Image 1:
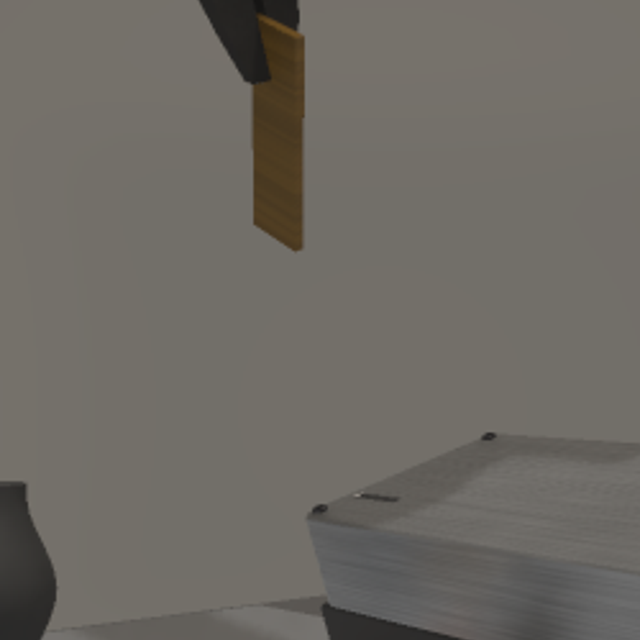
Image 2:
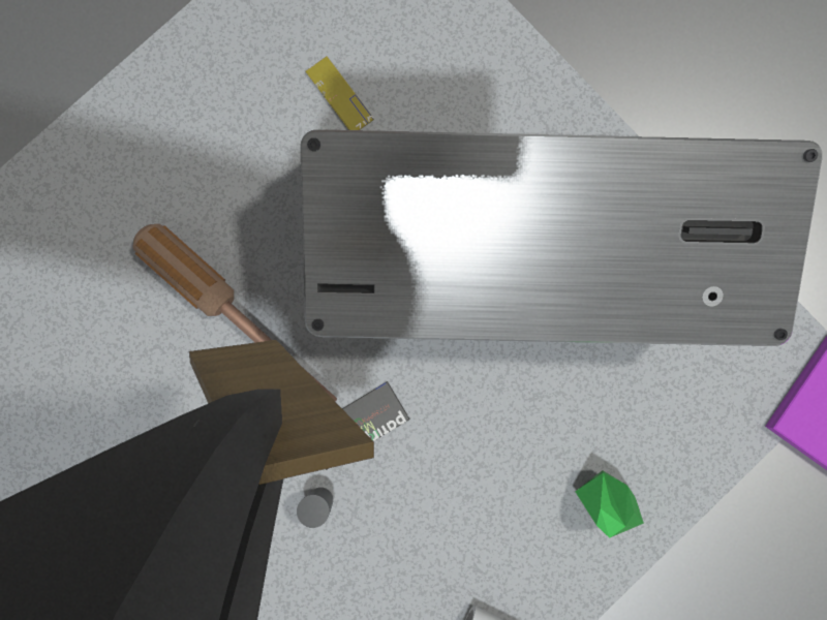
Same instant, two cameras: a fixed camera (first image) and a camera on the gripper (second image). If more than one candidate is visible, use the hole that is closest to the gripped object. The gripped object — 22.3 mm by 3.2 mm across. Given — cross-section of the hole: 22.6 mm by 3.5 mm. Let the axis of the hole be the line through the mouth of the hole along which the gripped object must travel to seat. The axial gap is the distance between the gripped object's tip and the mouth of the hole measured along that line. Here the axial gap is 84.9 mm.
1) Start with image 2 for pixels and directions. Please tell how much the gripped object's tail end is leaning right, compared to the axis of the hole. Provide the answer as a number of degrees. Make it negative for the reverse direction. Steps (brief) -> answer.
Tip at x=234, y=350
50 mm back along its center line: x=283, y=422
If it were straight, that would be at x=153, y=432
The difference has a component of 120.7 px right
At about 5.29 px/mm, that's 120.7 / 5.29 = 22.8 mm
Its tail end leans asin(22.8 / 50) = 27° that way, so its tip points left
Answer: 27
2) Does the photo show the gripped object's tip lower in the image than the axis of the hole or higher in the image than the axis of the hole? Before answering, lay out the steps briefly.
Tip at x=234, y=350, hole at x=345, y=288
Gap along the axis ≈ 84.9 mm
Pushed straight in, it lands at x=298, y=285
Its miss has a component of 2.8 px up in the image
Scale that way ≈ 2.48 px/mm
Offset = 2.8 / 2.48 = 1.1 mm
Answer: higher
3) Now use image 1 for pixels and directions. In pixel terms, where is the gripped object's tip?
x=278, y=237
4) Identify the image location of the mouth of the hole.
x=377, y=497
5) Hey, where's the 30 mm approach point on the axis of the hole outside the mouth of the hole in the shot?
x=353, y=406
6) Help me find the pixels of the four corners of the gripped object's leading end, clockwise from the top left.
x=253, y=225, x=262, y=222, x=303, y=249, x=295, y=252
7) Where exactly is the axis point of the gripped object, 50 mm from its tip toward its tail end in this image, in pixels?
x=277, y=86
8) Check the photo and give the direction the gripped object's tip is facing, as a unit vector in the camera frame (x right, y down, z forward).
[-0.03, 0.83, 0.56]
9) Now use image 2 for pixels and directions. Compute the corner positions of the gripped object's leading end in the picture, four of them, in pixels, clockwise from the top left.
x=188, y=350, x=275, y=339, x=276, y=350, x=189, y=362
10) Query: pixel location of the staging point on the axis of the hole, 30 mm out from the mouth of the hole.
x=334, y=306
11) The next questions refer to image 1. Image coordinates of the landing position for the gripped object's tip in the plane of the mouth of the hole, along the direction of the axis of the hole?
x=347, y=492
